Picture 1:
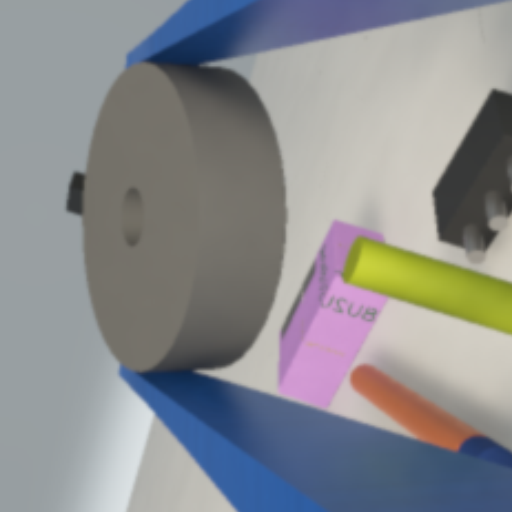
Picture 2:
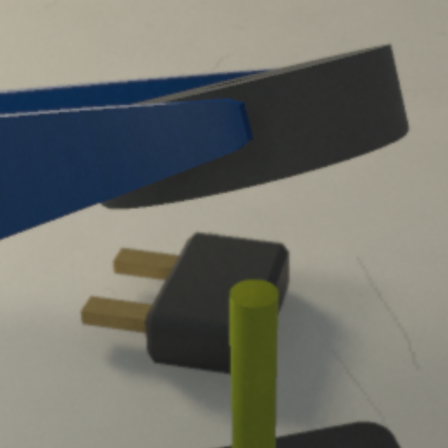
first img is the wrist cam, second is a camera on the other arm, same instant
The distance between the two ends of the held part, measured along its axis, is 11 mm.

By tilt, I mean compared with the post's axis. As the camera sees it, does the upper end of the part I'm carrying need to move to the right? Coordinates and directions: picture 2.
Yes
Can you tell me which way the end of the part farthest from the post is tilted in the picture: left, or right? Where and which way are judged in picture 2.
Left
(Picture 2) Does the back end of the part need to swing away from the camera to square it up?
No
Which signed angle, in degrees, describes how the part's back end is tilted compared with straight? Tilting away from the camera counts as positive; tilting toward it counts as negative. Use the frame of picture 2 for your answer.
+22.1°
